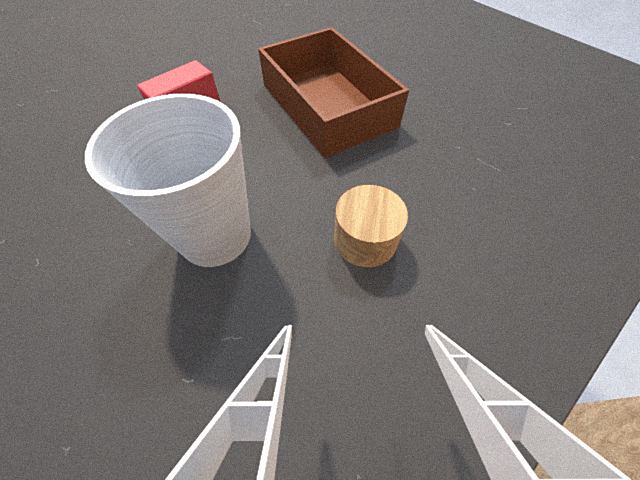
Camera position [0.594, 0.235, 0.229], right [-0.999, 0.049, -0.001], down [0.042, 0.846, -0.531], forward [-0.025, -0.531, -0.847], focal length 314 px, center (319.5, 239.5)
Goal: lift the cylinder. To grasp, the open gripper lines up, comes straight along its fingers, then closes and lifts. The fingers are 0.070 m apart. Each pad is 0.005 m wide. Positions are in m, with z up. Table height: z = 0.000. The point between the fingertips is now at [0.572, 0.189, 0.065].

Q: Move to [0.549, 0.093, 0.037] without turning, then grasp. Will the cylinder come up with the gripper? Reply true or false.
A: true
